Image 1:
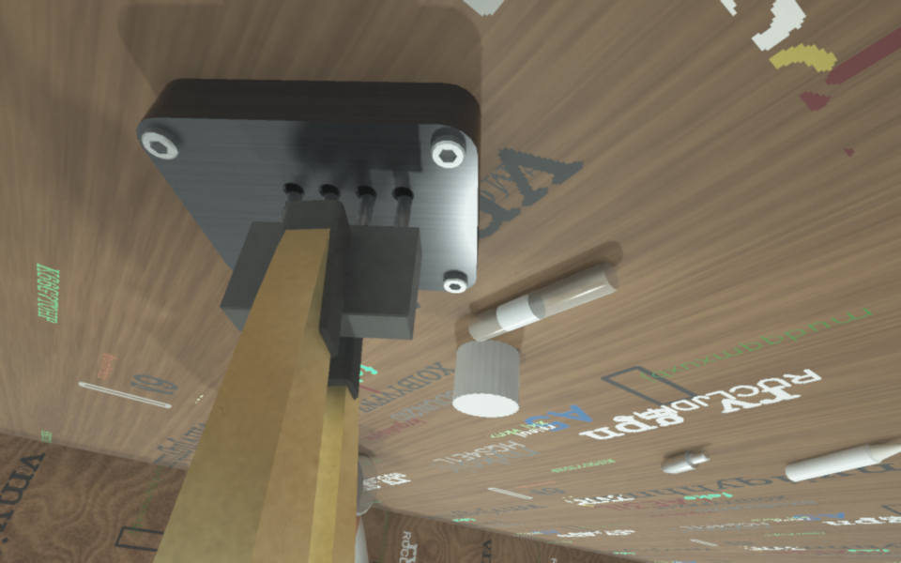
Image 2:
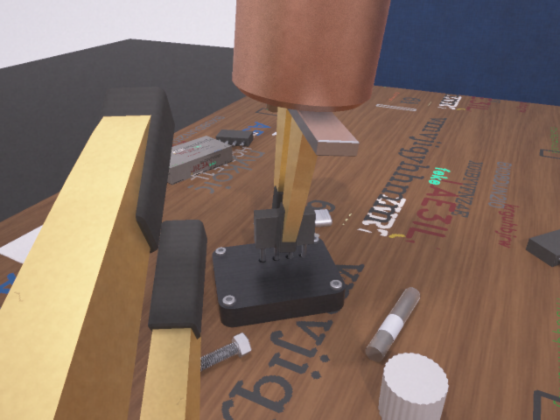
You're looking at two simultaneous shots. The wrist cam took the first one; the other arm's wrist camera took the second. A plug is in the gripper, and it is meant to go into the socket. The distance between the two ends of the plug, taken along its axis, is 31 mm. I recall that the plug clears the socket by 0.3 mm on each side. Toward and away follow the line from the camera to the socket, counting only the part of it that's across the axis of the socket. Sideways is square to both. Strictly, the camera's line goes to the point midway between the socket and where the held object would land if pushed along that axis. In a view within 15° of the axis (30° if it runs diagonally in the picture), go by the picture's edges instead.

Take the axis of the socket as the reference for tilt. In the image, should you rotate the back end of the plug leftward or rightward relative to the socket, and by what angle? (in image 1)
Leftward, 2°
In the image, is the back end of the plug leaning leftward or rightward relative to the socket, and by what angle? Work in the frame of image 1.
Rightward, 2°
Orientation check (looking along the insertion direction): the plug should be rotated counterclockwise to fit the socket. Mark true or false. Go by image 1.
True
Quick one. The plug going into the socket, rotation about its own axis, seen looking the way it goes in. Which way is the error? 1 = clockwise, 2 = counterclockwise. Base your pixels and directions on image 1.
1
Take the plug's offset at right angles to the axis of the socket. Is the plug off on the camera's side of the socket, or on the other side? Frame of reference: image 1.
the other side
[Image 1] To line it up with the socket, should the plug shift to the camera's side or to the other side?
the camera's side
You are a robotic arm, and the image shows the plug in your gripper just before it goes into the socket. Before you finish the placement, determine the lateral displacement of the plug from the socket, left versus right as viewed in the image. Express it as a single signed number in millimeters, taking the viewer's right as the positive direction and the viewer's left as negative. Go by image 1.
+0.7 mm
